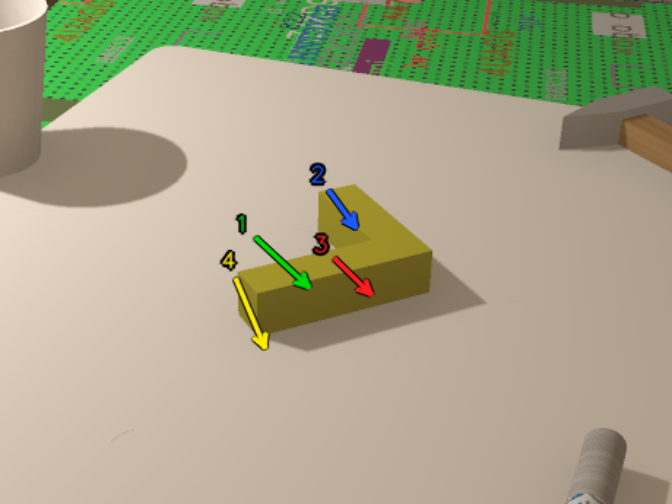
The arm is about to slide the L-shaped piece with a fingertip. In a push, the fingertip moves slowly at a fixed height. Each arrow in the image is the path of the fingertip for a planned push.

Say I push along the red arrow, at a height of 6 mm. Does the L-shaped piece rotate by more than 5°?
No
